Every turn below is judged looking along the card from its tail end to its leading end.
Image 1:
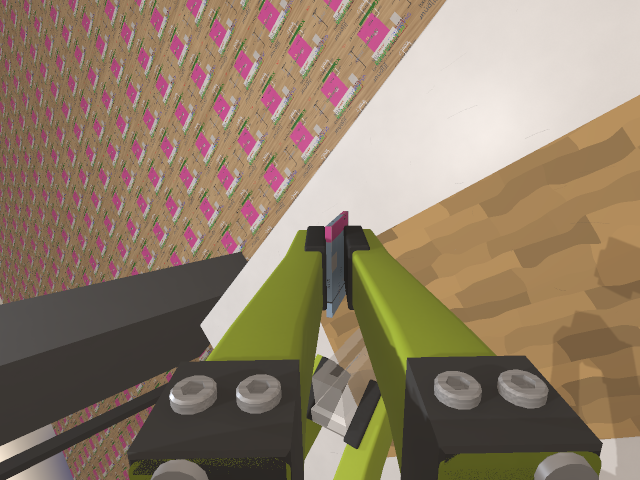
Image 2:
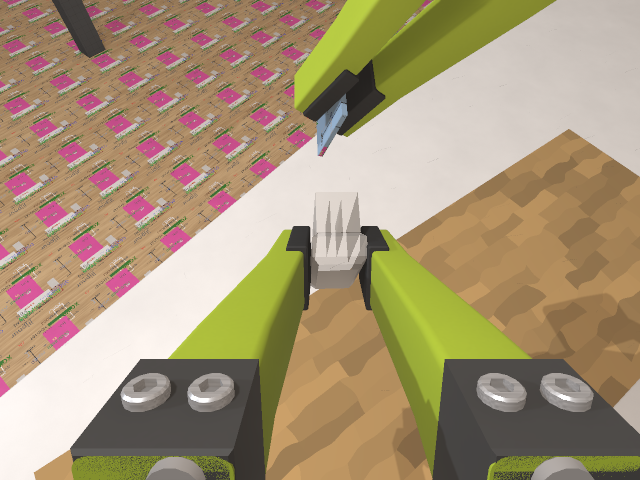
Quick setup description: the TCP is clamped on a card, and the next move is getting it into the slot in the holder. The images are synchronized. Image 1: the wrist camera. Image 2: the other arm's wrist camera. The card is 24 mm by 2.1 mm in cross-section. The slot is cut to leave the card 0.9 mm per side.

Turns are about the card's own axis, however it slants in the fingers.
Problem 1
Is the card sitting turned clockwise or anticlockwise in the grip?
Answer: clockwise

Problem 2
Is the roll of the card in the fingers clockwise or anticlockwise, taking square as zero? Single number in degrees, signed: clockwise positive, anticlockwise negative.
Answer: 17
